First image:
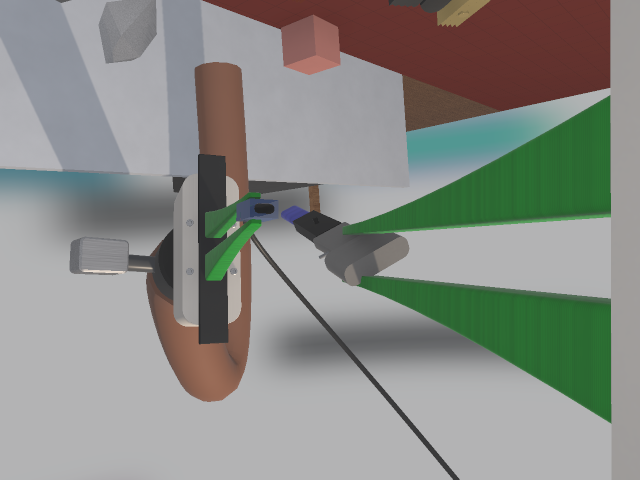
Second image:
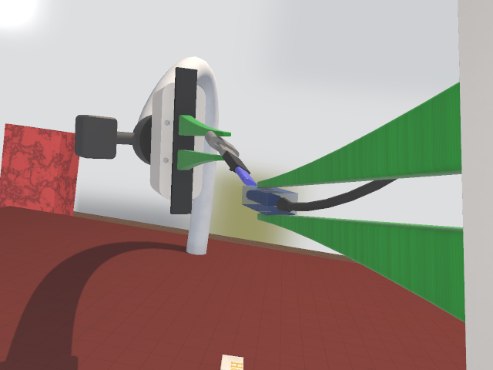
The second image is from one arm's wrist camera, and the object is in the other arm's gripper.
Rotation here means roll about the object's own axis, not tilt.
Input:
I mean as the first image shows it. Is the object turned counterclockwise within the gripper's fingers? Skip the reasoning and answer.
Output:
Yes

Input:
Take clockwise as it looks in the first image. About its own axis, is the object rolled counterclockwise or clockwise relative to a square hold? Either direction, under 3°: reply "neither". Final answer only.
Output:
Counterclockwise

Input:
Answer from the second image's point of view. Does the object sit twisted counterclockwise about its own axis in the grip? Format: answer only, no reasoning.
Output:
No

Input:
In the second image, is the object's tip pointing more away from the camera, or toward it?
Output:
Toward

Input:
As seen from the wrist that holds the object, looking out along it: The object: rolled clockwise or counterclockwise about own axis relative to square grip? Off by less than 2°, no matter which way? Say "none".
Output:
Counterclockwise
